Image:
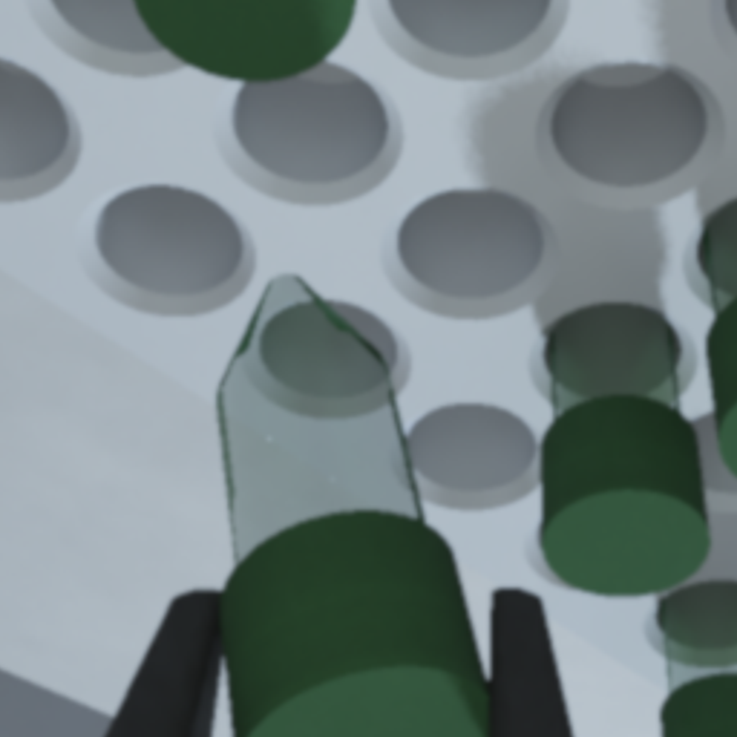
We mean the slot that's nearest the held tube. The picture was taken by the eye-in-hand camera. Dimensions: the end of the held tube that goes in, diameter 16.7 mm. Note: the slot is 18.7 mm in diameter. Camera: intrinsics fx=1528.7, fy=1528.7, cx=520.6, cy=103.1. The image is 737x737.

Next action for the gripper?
Swing the held tube's tail end 13.4° to the left and 3.3° away from the viewer, pivoting on its tip. Move the held tube 1 mm away from the viewer. Then slide it straight in.

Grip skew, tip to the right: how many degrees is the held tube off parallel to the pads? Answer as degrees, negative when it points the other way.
-13.8

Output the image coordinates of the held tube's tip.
[285, 288]

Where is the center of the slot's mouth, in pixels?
[308, 132]

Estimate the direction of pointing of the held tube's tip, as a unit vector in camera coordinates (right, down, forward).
[-0.24, -0.57, 0.79]

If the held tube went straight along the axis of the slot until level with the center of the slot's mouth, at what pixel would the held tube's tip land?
[314, 123]

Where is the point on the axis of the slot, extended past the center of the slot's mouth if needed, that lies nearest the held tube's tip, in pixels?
[278, 298]
